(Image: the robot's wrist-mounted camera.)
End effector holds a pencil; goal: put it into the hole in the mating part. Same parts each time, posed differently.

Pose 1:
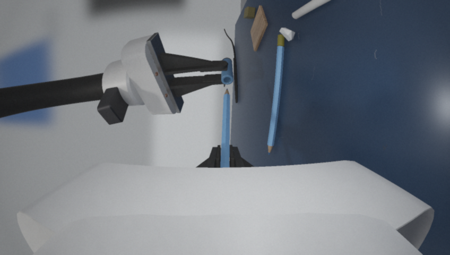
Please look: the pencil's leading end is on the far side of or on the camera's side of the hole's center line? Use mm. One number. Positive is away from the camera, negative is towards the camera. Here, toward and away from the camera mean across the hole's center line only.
-3.8
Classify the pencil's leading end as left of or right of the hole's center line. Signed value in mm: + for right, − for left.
-0.5
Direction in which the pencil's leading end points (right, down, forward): [0.03, -0.80, 0.60]

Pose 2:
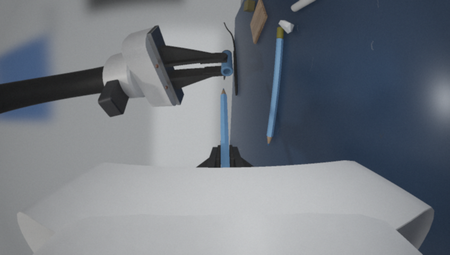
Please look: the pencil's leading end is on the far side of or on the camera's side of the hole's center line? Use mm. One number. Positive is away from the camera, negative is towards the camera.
0.8
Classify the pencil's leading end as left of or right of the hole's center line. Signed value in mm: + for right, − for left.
-4.0
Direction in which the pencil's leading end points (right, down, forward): [-0.02, -0.80, 0.60]

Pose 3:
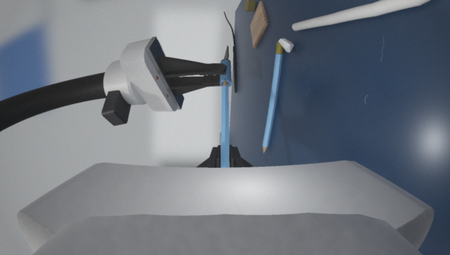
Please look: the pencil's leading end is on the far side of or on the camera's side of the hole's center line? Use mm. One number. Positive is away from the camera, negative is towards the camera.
-27.9
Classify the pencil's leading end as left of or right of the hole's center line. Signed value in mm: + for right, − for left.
-0.6
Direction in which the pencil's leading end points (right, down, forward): [0.00, -0.90, 0.43]

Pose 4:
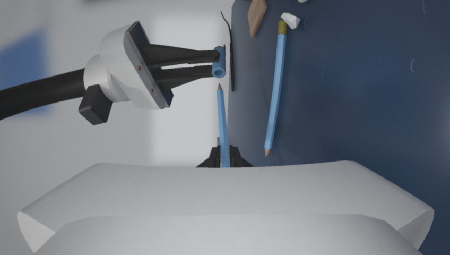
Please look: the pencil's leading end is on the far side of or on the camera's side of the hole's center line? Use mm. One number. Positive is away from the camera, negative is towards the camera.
9.6
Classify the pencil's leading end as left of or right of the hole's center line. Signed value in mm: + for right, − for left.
0.5
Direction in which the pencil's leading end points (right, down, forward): [-0.07, -0.86, 0.51]

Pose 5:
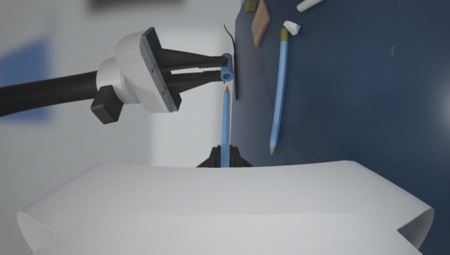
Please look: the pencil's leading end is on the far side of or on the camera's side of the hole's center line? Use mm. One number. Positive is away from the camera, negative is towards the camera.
2.7
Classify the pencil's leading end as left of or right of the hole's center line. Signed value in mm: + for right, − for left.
-0.3
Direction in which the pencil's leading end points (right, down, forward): [0.03, -0.83, 0.56]

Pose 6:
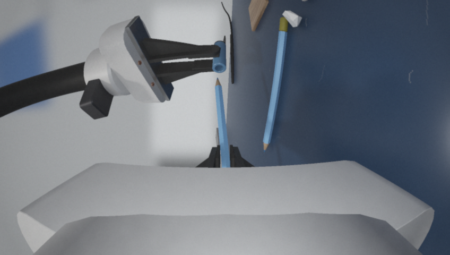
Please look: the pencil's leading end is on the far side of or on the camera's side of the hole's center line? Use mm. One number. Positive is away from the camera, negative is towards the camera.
3.6
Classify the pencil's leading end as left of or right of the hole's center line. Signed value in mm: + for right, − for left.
-1.6
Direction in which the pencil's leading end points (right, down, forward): [-0.10, -0.91, 0.40]

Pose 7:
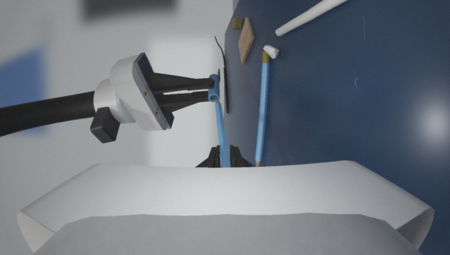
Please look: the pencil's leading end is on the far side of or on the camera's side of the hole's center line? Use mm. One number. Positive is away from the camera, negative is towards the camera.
-6.3
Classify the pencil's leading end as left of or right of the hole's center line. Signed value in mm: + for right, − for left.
3.6
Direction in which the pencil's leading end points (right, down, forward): [-0.10, -0.67, 0.73]

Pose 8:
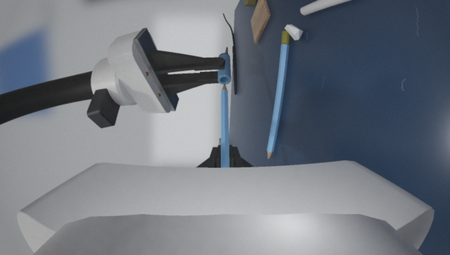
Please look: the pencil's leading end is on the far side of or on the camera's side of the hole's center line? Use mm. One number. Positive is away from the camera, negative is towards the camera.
0.0
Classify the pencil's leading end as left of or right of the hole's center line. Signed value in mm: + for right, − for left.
0.0
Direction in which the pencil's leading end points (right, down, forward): [-0.01, -0.86, 0.51]
